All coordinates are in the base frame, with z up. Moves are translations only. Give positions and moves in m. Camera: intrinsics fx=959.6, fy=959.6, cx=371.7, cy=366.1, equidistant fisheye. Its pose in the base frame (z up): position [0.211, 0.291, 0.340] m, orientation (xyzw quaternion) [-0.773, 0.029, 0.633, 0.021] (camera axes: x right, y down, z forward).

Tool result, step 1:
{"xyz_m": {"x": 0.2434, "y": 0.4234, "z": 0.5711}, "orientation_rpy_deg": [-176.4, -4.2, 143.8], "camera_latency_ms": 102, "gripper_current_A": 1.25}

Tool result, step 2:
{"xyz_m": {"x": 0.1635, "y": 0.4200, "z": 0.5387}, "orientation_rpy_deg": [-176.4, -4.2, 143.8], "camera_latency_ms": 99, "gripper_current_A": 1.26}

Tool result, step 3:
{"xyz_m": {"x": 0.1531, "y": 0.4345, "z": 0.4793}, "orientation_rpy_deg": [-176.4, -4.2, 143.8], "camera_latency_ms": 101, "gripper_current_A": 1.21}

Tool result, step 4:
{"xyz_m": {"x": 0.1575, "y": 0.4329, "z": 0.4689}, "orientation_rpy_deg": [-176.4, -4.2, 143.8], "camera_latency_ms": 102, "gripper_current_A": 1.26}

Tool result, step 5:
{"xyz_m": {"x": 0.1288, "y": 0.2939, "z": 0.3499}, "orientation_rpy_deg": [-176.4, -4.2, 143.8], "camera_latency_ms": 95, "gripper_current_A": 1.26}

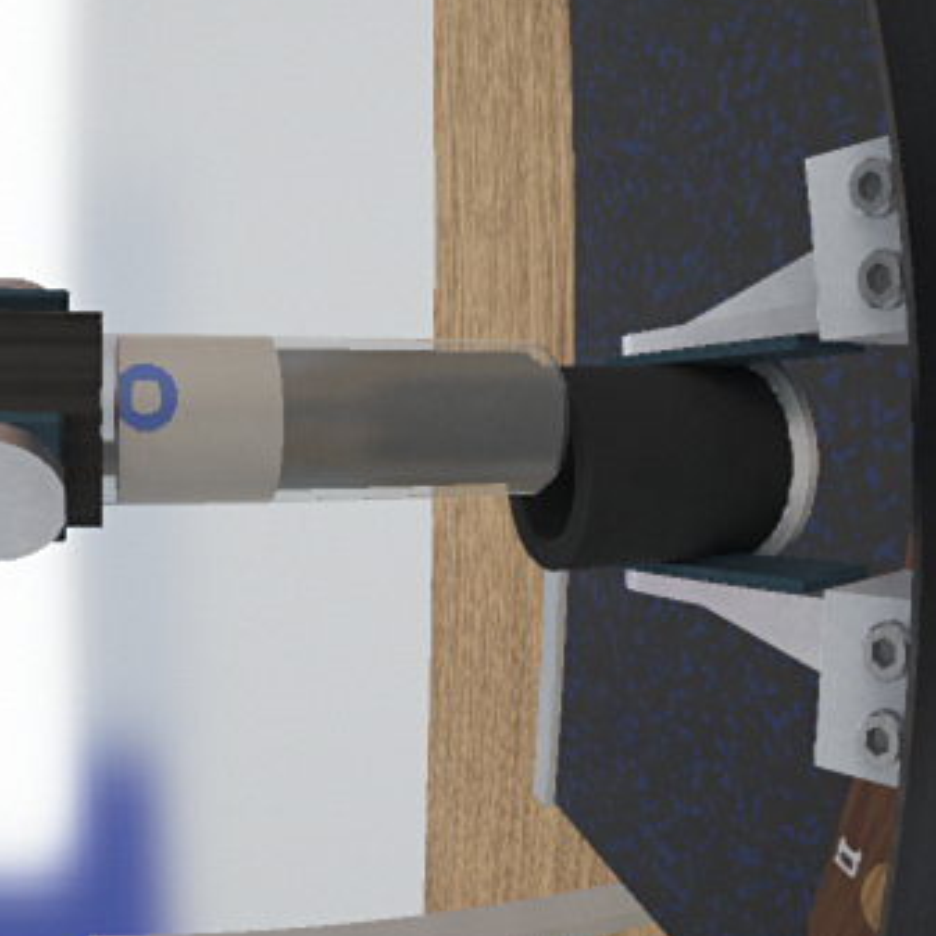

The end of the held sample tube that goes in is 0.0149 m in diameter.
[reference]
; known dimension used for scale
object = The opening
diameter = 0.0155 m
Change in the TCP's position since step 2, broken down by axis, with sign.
{"x": -0.0347, "y": -0.1261, "z": -0.1888}

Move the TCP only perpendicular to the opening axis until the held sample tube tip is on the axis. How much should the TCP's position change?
{"x": -0.0071, "y": -0.0053, "z": 0.0003}

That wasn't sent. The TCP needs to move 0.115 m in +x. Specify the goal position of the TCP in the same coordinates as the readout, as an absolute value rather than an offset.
{"x": 0.2438, "y": 0.2939, "z": 0.3499}

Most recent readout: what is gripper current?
1.26 A
